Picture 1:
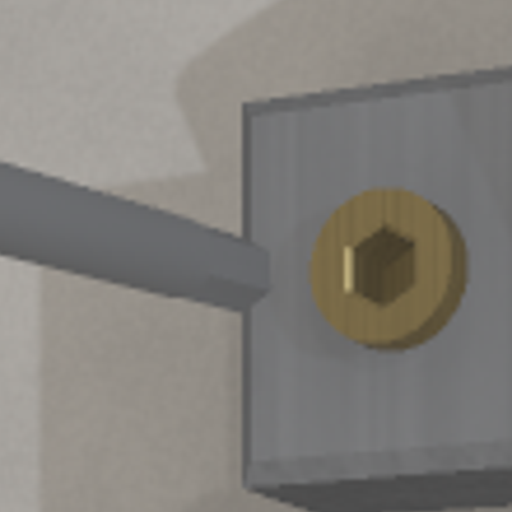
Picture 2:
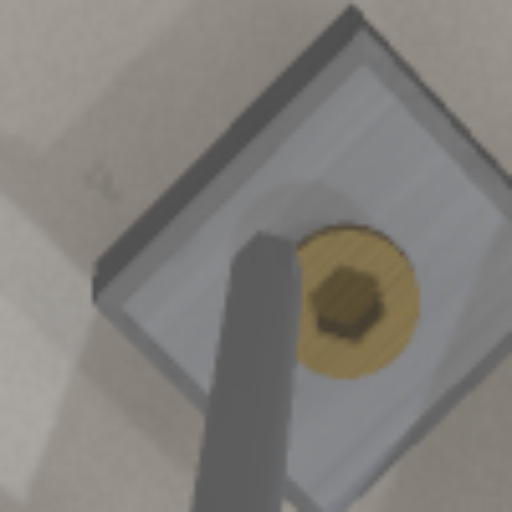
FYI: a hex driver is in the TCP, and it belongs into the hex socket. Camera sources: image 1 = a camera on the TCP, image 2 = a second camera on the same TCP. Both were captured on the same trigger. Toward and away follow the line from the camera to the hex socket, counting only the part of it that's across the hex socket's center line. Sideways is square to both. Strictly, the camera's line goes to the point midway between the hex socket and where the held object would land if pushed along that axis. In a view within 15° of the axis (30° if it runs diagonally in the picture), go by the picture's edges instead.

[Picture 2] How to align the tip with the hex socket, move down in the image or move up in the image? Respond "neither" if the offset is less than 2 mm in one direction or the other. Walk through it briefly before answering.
Tip at (268, 265), hex socket at (347, 305)
Gap along the axis ≈ 7.1 mm
Pushed straight in, it lands at (265, 248)
Its miss has a component of 57.4 px up in the image
Scale that way ≈ 13.46 px/mm
Offset = 57.4 / 13.46 = 4.3 mm
Final answer: down
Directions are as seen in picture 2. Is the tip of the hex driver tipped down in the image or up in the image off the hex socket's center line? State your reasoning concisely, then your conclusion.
Tip at (268, 265)
50 mm back along its center line: (241, 471)
If it were straight, that would be at (297, 419)
The difference has a component of 52.4 px down in the image
At about 16.33 px/mm, that's 52.4 / 16.33 = 3.2 mm
Its back end leans asin(3.2 / 50) = 4° that way, so its tip points up in the image
Final answer: up
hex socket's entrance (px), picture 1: (380, 265)
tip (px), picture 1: (242, 275)
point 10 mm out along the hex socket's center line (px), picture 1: (321, 233)
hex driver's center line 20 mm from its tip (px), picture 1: (107, 238)
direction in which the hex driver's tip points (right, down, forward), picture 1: [0.42, -0.09, 0.90]
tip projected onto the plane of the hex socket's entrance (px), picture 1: (285, 296)
